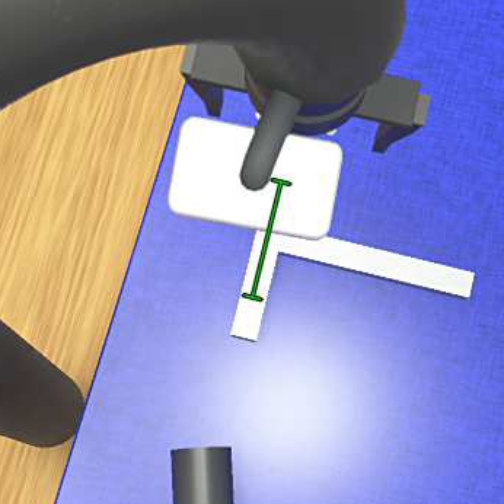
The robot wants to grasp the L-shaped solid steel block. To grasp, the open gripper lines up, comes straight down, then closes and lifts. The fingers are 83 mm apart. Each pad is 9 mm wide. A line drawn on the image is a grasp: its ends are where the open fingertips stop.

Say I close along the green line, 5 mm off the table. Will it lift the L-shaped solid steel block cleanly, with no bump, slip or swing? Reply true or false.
false
